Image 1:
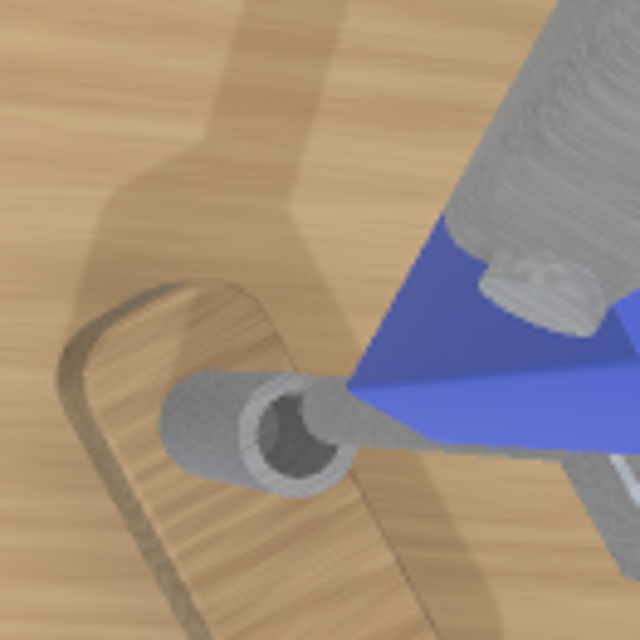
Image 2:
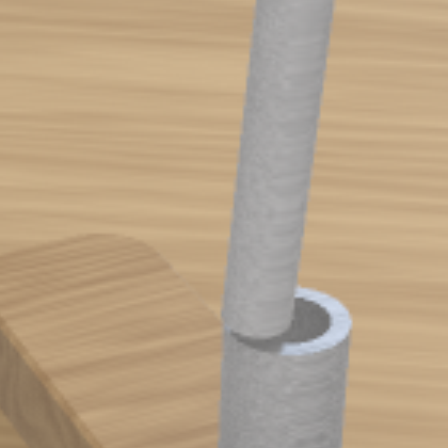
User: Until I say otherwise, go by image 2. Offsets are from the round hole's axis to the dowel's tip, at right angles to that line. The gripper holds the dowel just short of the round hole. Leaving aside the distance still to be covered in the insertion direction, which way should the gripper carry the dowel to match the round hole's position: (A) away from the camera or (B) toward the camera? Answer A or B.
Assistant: A
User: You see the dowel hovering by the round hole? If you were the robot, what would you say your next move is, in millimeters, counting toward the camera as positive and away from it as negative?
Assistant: -2.6 mm
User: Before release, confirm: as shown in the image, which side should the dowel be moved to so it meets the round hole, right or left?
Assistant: Right
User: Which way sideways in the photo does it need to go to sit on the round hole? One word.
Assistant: right
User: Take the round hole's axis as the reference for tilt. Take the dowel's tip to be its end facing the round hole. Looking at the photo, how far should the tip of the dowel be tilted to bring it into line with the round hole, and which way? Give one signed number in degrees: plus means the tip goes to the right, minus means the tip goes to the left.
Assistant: 3°
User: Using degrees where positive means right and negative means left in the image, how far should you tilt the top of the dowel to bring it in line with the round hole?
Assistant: -3°
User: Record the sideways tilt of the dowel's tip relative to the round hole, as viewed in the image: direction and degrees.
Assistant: Left, 3°
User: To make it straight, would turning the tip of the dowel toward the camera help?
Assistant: Yes
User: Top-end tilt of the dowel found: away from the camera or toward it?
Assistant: The top end is tilted 2° toward the camera.
